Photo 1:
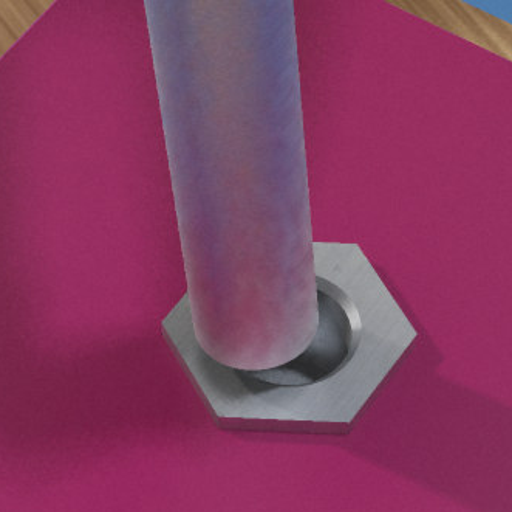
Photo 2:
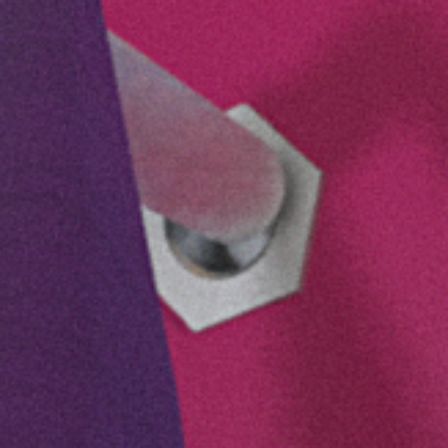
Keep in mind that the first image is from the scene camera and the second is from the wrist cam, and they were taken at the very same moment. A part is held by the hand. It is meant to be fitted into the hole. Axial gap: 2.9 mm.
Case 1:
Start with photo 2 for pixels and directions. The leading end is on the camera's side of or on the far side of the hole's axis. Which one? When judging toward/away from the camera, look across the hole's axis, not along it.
camera's side
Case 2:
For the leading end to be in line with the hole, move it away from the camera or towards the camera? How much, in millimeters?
1.3 mm away
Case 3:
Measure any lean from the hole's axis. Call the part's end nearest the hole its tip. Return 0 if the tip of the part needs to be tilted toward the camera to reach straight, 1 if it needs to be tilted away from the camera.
0
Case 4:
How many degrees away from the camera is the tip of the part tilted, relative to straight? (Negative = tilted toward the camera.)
5°
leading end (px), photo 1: [256, 321]
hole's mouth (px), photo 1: [289, 328]
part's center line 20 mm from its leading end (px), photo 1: [239, 180]
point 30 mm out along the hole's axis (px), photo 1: [290, 125]
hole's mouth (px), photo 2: [220, 214]
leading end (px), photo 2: [232, 186]
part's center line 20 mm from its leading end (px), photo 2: [175, 153]
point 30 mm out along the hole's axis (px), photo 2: [107, 159]
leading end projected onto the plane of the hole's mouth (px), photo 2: [241, 191]
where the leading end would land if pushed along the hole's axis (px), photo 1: [256, 338]
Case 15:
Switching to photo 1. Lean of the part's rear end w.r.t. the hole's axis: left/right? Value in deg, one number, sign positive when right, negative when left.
-4
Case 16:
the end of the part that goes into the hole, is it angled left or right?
right
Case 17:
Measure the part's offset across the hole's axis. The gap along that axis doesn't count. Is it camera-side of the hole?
Yes.
